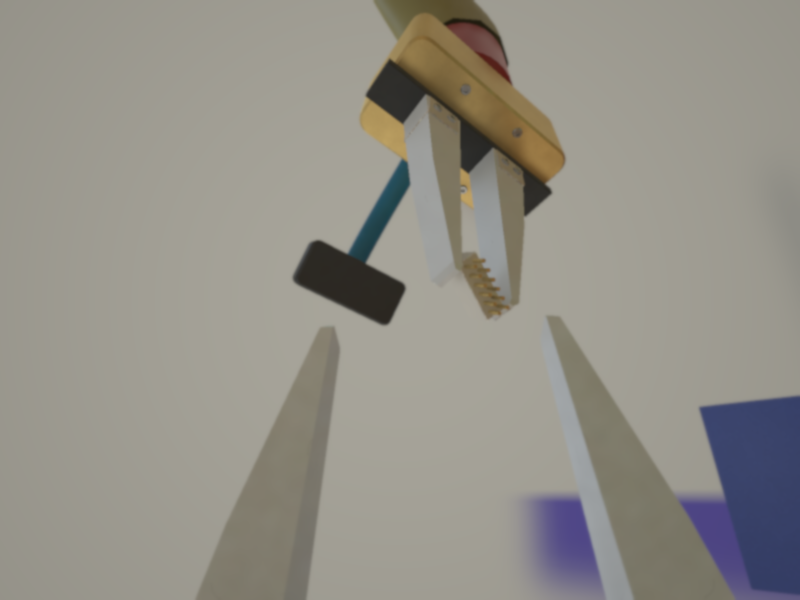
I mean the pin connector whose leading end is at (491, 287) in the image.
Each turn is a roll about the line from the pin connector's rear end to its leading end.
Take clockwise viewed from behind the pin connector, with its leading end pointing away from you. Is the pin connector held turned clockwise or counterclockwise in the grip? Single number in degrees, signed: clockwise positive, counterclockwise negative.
-30
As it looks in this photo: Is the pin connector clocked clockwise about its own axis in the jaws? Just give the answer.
yes
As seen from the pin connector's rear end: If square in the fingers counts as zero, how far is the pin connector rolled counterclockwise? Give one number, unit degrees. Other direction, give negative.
30
